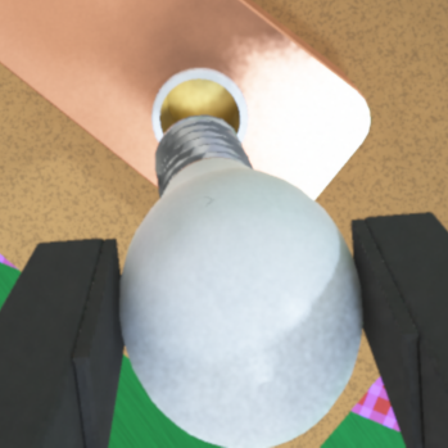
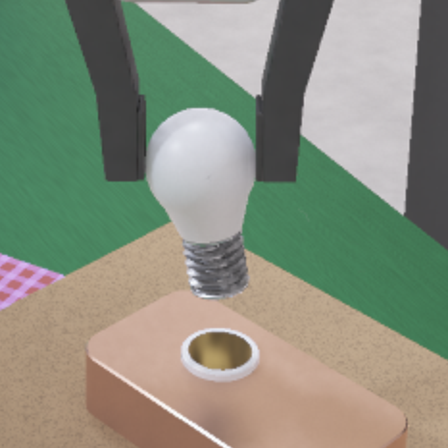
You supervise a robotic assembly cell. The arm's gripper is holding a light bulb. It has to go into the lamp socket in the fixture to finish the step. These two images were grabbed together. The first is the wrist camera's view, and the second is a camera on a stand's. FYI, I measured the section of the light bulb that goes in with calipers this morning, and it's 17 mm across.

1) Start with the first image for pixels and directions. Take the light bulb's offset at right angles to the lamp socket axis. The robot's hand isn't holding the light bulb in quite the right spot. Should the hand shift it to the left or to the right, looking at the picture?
It should shift it to the left.

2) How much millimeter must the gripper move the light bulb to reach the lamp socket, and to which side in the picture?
1 mm to the left

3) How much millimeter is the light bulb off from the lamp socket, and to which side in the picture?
1 mm to the right

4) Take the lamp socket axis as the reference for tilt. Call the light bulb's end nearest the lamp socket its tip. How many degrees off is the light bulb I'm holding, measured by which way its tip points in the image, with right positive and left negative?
-12°

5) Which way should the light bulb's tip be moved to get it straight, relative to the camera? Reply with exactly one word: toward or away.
away

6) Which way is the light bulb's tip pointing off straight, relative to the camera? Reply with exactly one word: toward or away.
toward
